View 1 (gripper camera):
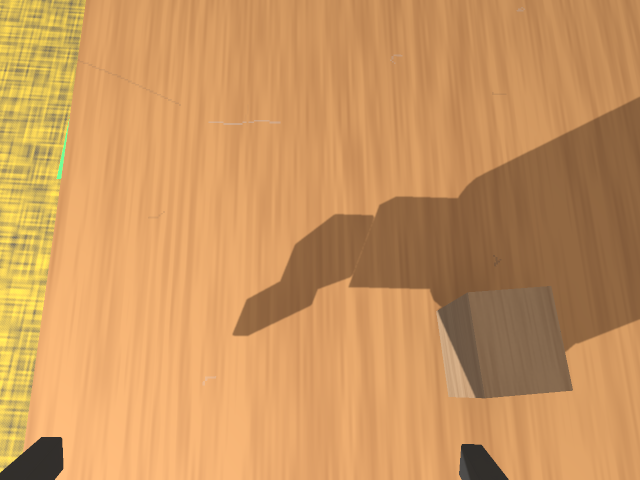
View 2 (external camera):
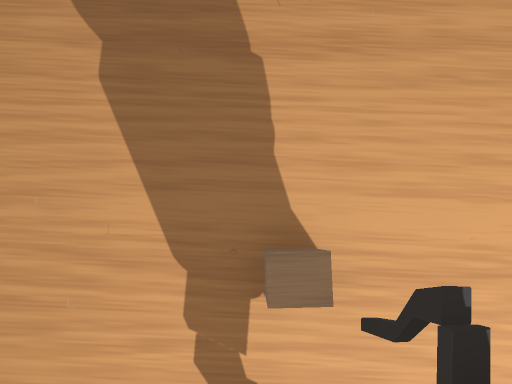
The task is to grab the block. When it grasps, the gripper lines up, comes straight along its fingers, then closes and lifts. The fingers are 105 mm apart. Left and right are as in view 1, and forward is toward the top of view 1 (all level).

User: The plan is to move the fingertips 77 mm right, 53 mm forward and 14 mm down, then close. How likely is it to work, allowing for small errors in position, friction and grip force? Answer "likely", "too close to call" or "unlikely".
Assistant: too close to call

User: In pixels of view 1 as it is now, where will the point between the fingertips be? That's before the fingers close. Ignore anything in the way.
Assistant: (508, 275)
